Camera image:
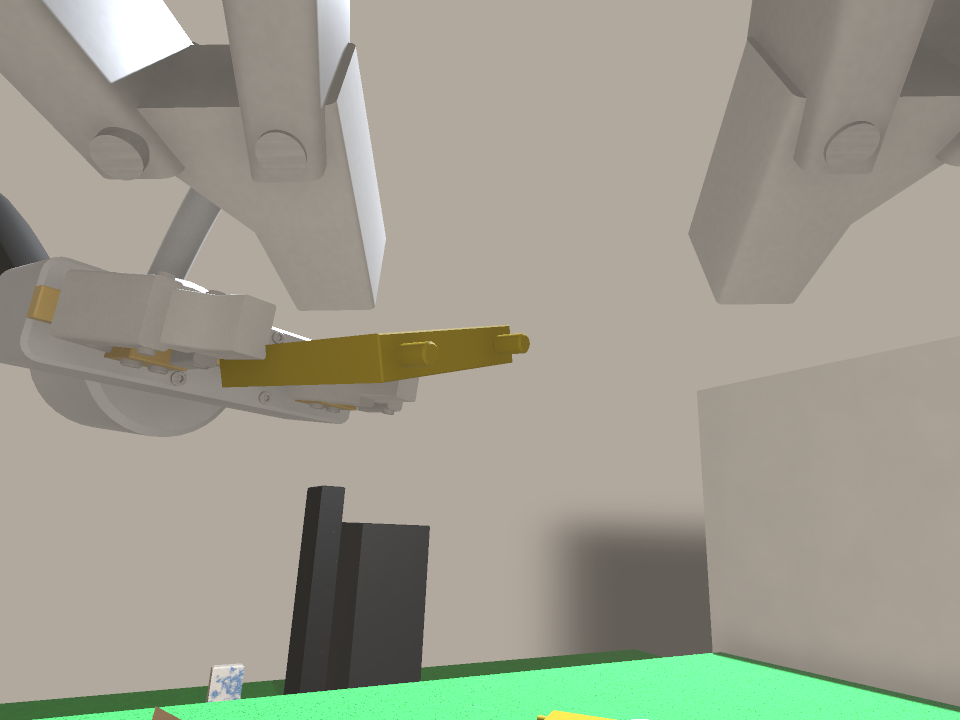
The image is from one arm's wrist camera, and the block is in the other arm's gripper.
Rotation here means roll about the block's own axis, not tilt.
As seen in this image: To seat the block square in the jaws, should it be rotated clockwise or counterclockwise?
clockwise
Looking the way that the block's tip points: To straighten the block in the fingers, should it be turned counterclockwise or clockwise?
counterclockwise
